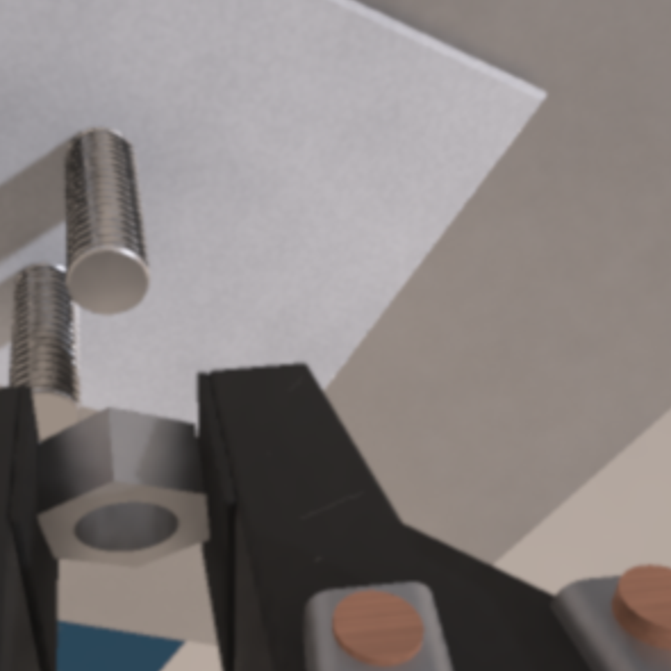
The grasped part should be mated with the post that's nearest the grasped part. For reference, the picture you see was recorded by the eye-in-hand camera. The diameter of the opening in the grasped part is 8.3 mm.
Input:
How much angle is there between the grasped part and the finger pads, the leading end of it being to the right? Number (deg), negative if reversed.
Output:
0
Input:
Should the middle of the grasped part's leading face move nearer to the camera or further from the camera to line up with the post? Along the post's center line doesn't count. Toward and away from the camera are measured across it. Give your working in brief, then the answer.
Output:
Leading end at (120, 455), post at (108, 283)
Gap along the axis ≈ 16.7 mm
Pushed straight on, it lands at (112, 327)
Its miss has a component of 43.8 px further from the camera
Scale that way ≈ 8.49 px/mm
Offset = 43.8 / 8.49 = 5.2 mm
Answer: nearer
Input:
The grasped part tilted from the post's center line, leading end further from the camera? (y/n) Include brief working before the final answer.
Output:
Leading end at (120, 455)
10 mm back along its center line: (129, 565)
If it were straight, that would be at (127, 553)
The difference has a component of 13.5 px further from the camera
At about 7.8 px/mm, that's 13.5 / 7.8 = 1.7 mm
Its tail end leans asin(1.7 / 10) = 10° that way, so its leading end points nearer to the camera
Answer: no
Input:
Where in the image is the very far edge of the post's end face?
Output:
(110, 316)
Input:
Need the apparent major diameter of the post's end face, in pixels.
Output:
83 px
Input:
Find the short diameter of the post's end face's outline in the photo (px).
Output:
68 px
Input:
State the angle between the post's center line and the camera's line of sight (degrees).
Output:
36°
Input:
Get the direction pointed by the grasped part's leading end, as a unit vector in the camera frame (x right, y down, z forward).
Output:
[-0.09, -0.82, 0.56]
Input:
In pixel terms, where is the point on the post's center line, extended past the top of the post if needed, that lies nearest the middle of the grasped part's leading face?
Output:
(116, 411)
